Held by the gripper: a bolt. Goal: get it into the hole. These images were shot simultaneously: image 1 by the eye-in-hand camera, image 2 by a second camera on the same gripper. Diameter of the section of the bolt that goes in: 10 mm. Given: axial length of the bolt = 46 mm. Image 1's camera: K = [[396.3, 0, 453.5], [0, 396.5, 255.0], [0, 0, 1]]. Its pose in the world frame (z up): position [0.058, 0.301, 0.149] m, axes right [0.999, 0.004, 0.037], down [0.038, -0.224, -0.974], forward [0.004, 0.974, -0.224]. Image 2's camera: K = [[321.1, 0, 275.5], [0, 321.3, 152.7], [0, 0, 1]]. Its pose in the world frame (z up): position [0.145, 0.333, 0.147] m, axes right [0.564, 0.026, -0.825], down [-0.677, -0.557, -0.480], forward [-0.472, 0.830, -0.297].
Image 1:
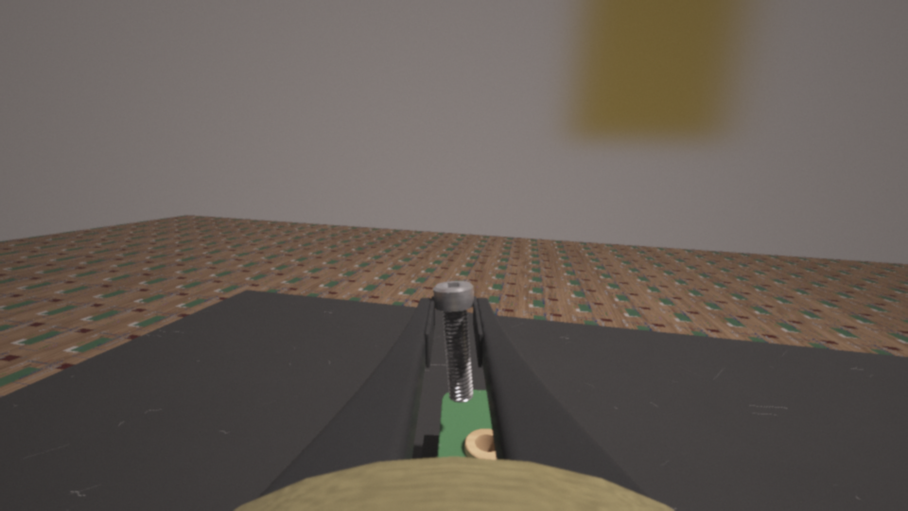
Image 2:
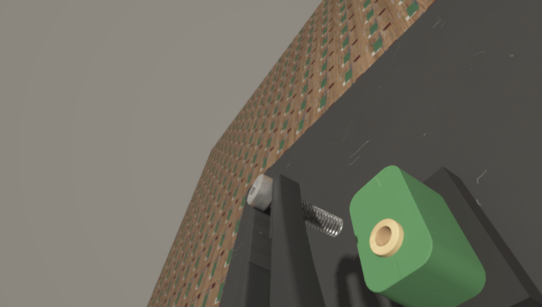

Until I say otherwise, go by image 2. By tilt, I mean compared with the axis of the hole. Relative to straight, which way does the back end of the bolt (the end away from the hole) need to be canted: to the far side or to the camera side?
Camera side

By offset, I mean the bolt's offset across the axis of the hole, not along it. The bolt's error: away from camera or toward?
Away from the camera.

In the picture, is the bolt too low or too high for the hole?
It's too low in the picture.

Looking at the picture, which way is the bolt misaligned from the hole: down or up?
Down

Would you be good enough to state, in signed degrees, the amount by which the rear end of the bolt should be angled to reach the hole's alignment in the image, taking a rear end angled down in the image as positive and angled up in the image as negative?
-3°

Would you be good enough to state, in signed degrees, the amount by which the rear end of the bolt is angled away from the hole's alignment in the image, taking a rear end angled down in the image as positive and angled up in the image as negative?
+3°
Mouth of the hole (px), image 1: (487, 443)
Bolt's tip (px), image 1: (461, 396)
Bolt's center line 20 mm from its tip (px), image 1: (457, 349)
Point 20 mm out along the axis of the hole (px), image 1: (490, 398)
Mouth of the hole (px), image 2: (383, 236)
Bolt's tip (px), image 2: (337, 227)
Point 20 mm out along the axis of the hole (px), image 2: (351, 218)
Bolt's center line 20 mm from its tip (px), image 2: (302, 211)
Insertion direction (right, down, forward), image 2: [0.83, 0.48, 0.30]
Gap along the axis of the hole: 18 mm
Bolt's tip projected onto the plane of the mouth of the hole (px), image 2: (364, 242)
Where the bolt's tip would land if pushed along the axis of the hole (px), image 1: (459, 435)

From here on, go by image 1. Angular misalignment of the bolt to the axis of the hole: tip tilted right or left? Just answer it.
Right
